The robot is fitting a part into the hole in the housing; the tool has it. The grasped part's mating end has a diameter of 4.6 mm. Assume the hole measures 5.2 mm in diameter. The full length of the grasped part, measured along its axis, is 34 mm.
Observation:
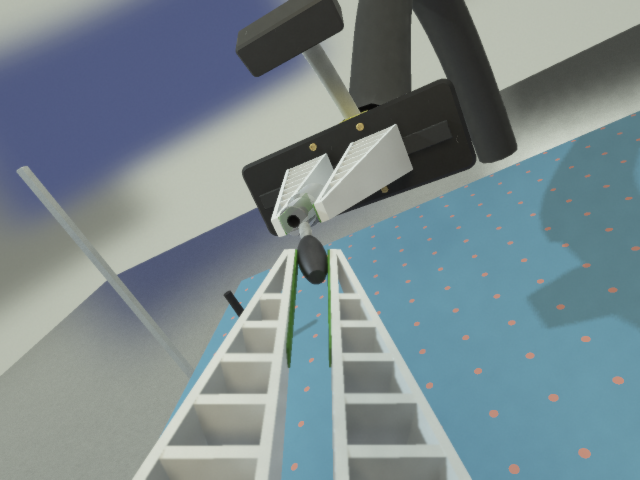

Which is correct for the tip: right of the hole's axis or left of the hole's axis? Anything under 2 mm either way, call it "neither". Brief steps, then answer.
Tip at [304, 226], hole at [293, 221]
Gap along the axis ≈ 4.3 mm
Pushed straight in, it lands at [307, 222]
Its miss has a component of 14.0 px right
Scale that way ≈ 2.42 px/mm
Offset = 14.0 / 2.42 = 5.8 mm
Final answer: right

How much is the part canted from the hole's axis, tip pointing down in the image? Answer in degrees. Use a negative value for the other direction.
-8
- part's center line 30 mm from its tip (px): [315, 269]
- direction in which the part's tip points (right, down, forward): [-0.16, -0.48, 0.86]
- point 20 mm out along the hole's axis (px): [275, 239]
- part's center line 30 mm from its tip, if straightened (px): [276, 258]
